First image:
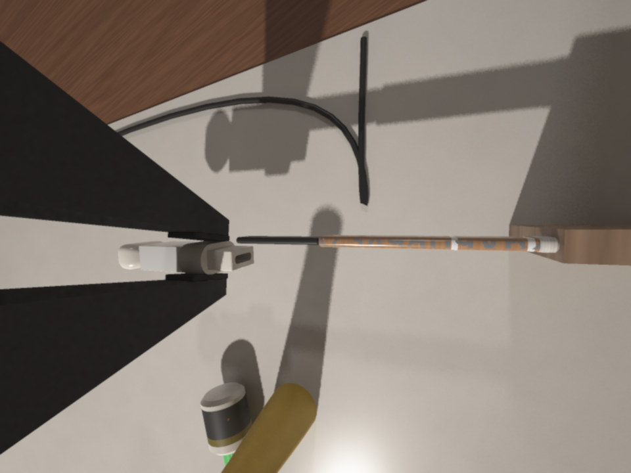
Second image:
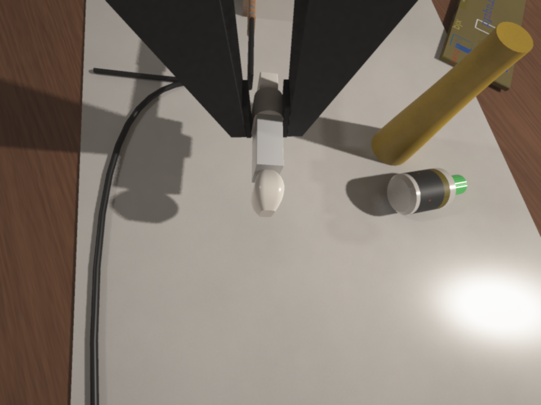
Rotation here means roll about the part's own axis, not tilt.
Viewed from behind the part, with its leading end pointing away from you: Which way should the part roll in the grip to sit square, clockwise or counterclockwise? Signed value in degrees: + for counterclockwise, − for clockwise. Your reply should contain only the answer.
9

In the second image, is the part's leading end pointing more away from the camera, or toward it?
Away
